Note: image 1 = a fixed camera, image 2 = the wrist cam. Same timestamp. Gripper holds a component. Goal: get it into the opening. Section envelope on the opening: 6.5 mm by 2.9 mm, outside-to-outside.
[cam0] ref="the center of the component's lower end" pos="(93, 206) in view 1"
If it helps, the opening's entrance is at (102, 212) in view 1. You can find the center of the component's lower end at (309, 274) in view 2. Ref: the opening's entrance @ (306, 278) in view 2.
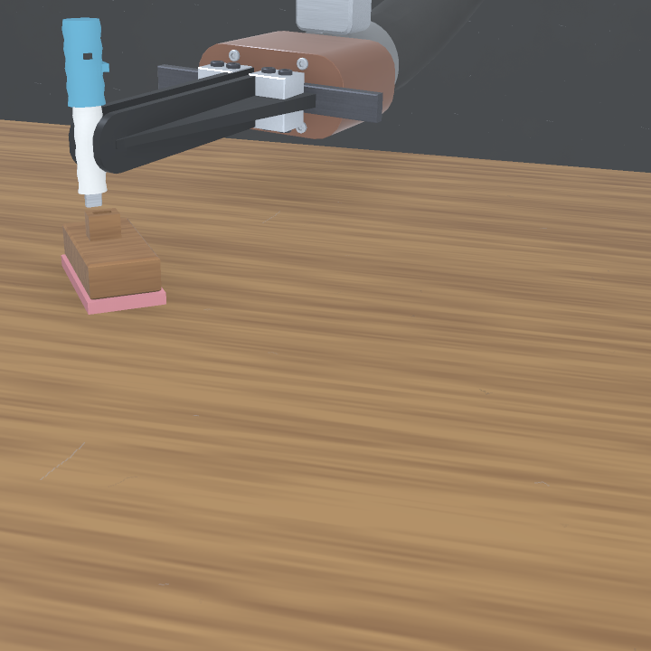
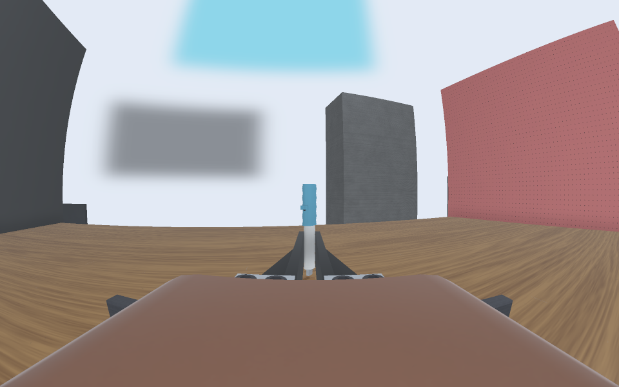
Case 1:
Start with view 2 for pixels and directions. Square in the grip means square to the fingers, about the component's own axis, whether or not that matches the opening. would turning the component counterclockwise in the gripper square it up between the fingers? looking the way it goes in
yes
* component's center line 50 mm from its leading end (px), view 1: (83, 58)
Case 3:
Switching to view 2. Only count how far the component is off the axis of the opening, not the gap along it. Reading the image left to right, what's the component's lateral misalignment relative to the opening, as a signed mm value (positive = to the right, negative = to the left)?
+2.2 mm
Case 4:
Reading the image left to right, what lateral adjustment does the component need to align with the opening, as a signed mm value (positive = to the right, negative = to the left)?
-2.2 mm
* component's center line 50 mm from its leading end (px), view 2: (309, 202)
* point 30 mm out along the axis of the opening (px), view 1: (96, 126)
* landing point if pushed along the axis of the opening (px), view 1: (94, 212)
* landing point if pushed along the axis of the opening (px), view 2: (309, 277)
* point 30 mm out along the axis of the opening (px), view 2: (306, 236)
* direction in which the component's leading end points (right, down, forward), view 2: [0.00, 1.00, 0.00]
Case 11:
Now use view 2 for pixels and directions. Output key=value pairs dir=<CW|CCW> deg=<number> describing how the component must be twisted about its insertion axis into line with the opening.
dir=CW deg=8
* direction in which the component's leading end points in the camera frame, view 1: [-0.03, 0.91, 0.41]
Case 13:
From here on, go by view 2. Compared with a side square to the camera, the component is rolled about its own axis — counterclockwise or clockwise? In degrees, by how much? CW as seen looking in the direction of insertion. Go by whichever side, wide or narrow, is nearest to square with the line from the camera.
Unclear from this view: probably between 67° clockwise and 10° clockwise. A closer look or another angle would help.
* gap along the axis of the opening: 2.3 mm
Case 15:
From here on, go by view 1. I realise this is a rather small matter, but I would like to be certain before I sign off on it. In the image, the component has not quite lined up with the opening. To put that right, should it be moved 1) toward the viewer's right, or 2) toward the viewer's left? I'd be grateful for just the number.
1
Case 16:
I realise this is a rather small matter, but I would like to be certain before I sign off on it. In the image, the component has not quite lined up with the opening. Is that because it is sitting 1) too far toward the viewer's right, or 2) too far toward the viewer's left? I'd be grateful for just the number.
2
